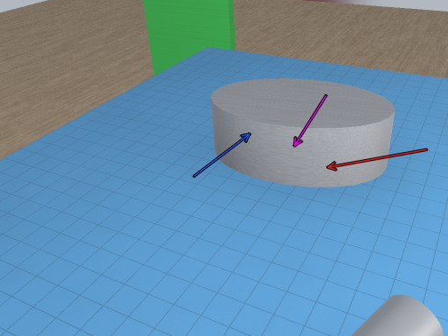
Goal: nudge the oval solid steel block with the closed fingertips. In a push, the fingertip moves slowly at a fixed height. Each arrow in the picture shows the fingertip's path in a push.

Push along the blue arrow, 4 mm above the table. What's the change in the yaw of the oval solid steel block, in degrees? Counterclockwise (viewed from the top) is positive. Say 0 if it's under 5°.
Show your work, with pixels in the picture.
The push goes from (194, 176) to (249, 134).
In the picture, it goes mostly right.
The center of mass is at (298, 128). Projected to the push's height, it's at (297, 149).
The push's line passes above the center of mass.
Pushing right, above the center of mass, turns it clockwise.
Answer: -35
